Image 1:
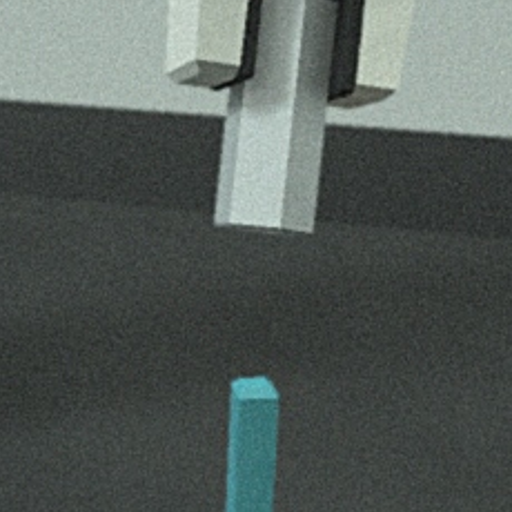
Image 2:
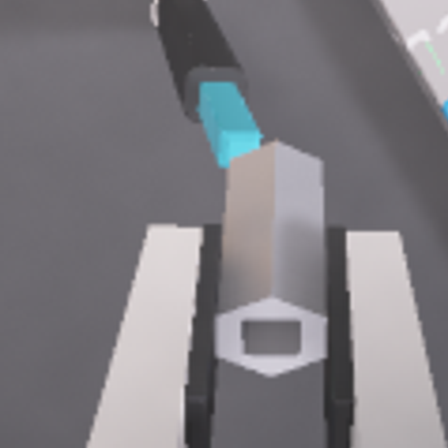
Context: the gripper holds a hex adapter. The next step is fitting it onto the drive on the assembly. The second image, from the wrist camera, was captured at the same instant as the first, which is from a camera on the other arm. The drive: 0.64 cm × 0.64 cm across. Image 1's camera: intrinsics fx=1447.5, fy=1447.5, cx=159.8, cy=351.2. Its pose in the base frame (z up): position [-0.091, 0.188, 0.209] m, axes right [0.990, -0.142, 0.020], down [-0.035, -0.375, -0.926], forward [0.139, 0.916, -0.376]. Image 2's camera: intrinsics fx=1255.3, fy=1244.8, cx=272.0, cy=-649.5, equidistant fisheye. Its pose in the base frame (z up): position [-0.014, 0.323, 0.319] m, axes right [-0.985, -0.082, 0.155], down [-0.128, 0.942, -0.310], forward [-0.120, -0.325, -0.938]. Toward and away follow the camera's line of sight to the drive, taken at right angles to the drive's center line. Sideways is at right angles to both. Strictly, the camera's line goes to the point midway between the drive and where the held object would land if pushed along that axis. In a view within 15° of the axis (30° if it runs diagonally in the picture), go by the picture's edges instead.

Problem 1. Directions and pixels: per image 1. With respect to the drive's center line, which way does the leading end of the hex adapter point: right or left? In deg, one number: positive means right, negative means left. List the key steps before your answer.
Leading end at (262, 230)
30 mm back along its center line: (285, 22)
If it were straight, that would be at (273, 20)
The difference has a component of 13.2 px right
At about 7.15 px/mm, that's 13.2 / 7.15 = 1.8 mm
Its rear end leans asin(1.8 / 30) = 3° that way, so its leading end points left
So: -3
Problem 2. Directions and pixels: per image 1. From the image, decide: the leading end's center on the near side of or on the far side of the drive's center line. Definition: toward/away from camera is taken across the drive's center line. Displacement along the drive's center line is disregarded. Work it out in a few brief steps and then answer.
Image 1: leading end at (262, 230), drive at (255, 382)
Image 2: leading end at (275, 178), drive at (240, 152)
Let g be the gap along the axis, d the offset away from image 1's camera, and s the offset to the right in image 1
s ≈ 0.0 mm
In image 1 it looks 22.0 mm out along the axis: 0.92 g + 0.39 d = 22.0
In image 2 it looks 2.9 mm across the axis (right is positive): -0.62 d - 0.78 s = 2.9
Solving: g = 25.9 mm, d = -4.7 mm
So: near side
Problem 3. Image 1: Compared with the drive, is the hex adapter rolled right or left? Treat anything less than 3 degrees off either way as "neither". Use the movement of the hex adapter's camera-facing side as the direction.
right
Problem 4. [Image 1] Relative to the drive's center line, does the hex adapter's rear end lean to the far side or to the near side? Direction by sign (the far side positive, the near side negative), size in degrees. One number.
20
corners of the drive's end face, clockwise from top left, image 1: (235, 376), (268, 375), (275, 388), (242, 390)
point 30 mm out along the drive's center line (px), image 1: (264, 194)
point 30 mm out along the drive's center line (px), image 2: (269, 216)
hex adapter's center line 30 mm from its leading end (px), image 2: (271, 320)
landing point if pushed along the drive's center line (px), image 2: (249, 127)
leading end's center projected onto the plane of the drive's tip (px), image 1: (254, 395)
